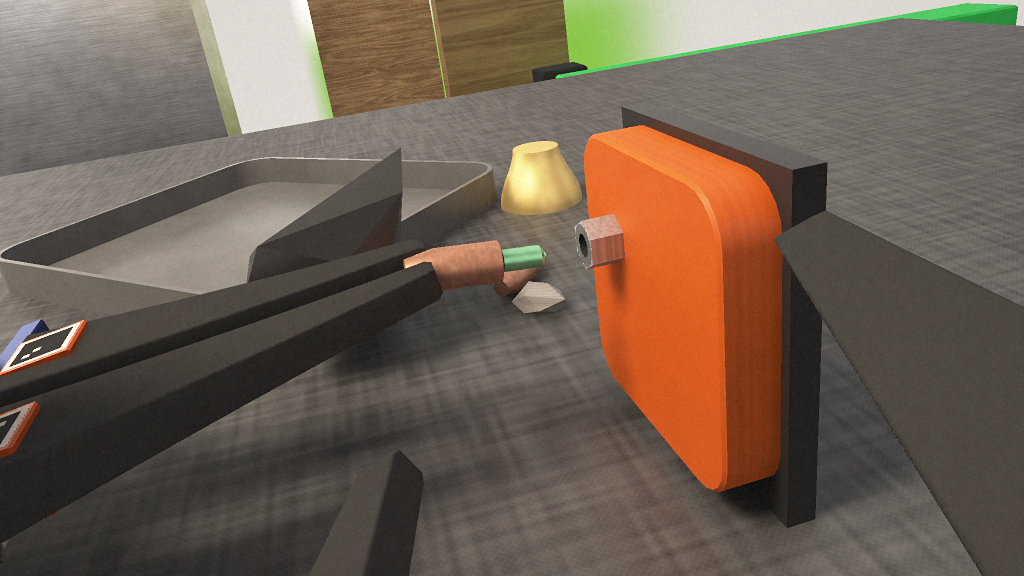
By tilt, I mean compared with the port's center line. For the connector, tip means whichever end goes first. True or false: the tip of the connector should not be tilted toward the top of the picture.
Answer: False
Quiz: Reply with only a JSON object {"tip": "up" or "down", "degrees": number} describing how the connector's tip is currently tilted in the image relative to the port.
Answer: {"tip": "down", "degrees": 5}
